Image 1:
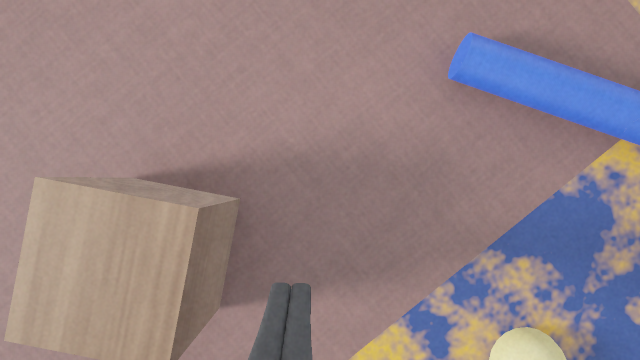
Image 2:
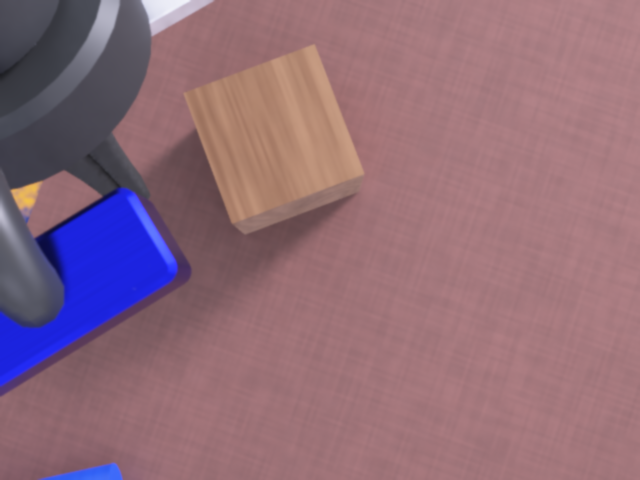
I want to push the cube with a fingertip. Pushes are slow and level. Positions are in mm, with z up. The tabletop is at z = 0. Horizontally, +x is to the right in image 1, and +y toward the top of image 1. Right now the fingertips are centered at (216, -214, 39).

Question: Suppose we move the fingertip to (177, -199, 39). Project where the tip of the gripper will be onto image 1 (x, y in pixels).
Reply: (180, 254)

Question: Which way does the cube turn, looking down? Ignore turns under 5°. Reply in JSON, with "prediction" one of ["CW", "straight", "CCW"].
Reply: {"prediction": "CCW"}

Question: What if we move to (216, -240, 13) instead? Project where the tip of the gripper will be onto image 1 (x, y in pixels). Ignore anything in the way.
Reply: (297, 336)

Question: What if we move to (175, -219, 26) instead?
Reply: (188, 299)

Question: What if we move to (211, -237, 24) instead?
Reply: (284, 342)
